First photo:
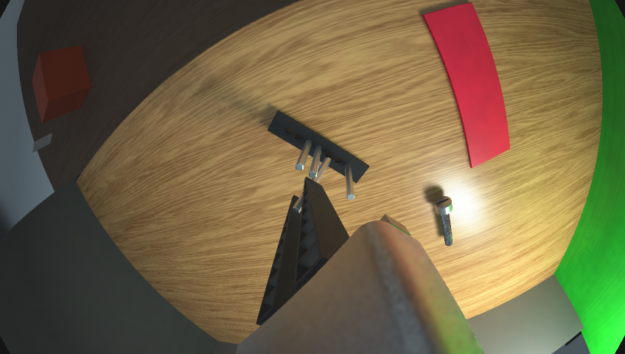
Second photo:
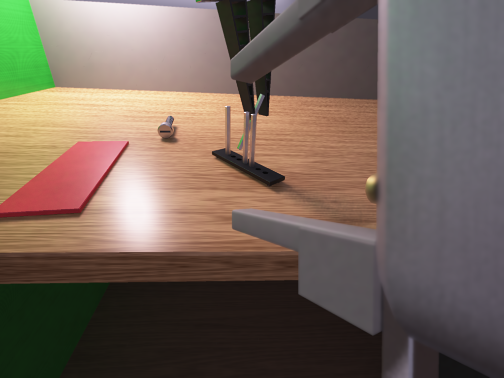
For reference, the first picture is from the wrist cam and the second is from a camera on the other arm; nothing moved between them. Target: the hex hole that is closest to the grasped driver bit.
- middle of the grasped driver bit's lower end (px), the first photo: (328, 159)
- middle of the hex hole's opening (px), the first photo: (328, 154)
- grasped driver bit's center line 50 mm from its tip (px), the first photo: (306, 194)
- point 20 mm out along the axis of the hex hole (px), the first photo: (327, 162)
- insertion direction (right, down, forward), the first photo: [0.10, -0.45, 0.89]
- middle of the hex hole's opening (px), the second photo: (239, 159)
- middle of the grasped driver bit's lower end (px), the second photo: (239, 149)
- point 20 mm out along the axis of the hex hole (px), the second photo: (239, 143)
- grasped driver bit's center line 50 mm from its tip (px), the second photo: (256, 109)
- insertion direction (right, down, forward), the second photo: [-0.05, 0.87, 0.48]
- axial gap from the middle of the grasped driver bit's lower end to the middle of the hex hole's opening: 13.5 mm
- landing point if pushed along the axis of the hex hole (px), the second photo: (239, 159)
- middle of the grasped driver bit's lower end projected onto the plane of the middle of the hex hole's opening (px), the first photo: (328, 154)

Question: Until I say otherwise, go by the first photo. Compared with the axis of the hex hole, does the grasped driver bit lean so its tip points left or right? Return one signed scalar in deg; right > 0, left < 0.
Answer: +17

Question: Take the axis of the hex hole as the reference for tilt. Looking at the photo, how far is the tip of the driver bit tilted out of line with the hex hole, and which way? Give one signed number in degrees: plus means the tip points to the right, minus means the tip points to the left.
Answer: 17°

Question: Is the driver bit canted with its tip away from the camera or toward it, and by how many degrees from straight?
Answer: Tip toward the camera, 15°

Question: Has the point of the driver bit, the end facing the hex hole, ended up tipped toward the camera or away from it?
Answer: Toward the camera

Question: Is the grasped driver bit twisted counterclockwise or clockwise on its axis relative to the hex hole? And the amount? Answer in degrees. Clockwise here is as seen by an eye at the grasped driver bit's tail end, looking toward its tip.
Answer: Can't tell exactly from this view: probably between 32° clockwise and 7° counterclockwise. A closer look or another angle would help.

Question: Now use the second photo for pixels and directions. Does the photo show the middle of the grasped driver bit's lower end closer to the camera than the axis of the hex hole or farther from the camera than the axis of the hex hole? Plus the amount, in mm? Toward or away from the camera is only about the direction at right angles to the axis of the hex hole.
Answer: farther, 0.2 mm
